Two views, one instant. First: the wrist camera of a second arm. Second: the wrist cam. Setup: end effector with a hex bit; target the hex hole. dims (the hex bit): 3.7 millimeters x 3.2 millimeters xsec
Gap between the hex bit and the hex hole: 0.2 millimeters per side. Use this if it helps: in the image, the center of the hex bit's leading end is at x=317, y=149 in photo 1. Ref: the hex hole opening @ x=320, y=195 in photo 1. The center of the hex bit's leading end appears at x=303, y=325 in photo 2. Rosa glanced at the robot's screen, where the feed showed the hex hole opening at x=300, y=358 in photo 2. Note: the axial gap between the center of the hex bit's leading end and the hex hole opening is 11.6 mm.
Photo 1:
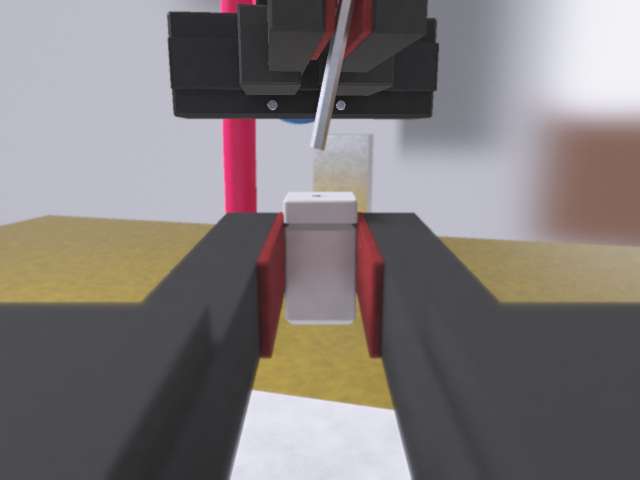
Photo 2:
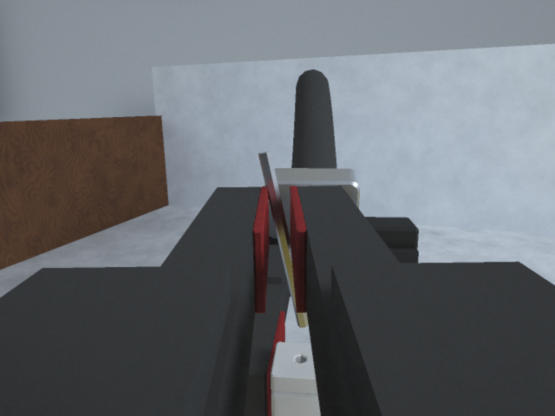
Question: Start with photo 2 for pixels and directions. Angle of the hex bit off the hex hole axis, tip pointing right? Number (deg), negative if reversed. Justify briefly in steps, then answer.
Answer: Tip at x=303, y=325
50 mm back along its center line: x=269, y=174
If it were straight, that would be at x=303, y=170
The difference has a component of 34.5 px left
At about 3.45 px/mm, that's 34.5 / 3.45 = 10.0 mm
Its back end leans asin(10.0 / 50) = 12° that way, so its tip points right
Answer: 12
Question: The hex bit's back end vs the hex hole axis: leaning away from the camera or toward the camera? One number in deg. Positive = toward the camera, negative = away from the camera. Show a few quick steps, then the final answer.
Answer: If it were straight, the hex bit would be seen about 59° from end-on
It's seen about 60° from end-on
Its back end leans 60 - 59 = 1° away from the camera, so its tip points toward the camera
Answer: -1
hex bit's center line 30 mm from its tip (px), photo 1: x=342, y=21
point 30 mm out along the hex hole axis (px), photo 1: x=320, y=71
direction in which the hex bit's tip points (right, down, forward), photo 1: [-0.20, 0.96, 0.21]
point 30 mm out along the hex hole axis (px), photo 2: x=300, y=273
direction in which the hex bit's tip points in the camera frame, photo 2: [0.21, 0.95, 0.23]
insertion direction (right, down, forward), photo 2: [0.02, 0.97, 0.25]
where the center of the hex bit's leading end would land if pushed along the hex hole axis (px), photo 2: x=303, y=357
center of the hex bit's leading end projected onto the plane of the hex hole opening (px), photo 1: x=317, y=196
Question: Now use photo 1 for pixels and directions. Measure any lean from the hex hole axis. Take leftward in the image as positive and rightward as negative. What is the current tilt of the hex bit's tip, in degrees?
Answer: 12°
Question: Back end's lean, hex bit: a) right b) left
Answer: a
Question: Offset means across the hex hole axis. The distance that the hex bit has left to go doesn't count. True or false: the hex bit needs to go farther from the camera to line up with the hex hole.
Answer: True
